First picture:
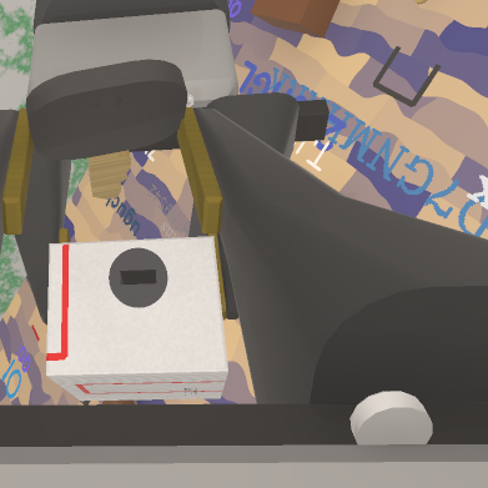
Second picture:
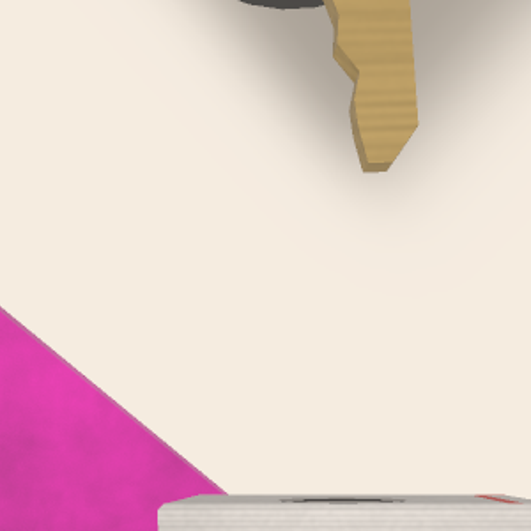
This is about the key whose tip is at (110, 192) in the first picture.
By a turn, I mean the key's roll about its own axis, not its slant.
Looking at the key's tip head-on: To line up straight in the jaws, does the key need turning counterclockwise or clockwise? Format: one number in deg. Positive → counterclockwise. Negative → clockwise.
10.0
